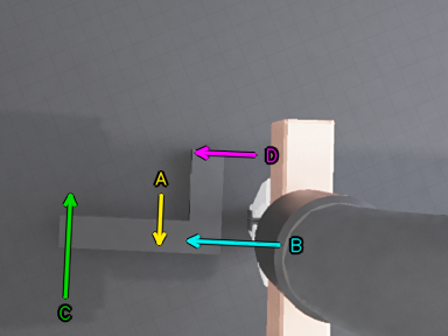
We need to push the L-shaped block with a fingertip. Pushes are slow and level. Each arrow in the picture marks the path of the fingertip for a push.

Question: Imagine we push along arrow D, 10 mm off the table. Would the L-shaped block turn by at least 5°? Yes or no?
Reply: Yes

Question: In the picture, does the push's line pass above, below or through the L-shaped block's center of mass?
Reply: Above it

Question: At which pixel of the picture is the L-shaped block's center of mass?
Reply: (160, 218)
